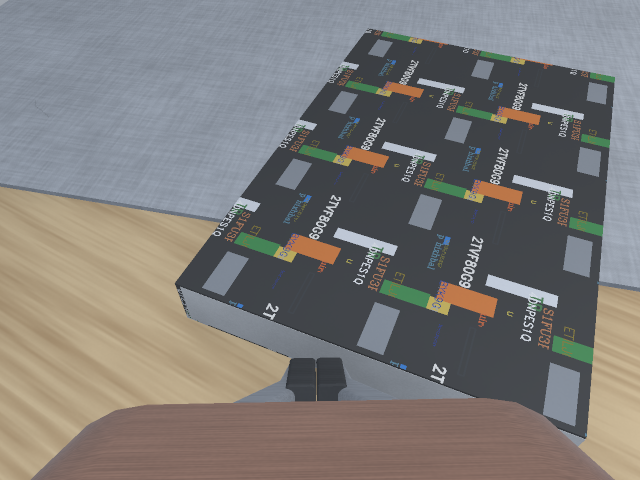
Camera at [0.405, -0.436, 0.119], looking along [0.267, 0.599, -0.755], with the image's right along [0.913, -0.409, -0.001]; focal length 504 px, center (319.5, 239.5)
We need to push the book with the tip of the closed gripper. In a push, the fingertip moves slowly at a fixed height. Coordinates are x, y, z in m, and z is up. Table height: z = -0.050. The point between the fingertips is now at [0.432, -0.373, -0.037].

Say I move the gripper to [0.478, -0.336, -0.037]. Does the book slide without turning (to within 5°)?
Yes.

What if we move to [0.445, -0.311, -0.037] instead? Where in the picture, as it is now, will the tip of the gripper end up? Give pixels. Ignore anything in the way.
[282, 248]

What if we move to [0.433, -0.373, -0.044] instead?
[319, 404]

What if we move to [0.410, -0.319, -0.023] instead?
[196, 273]
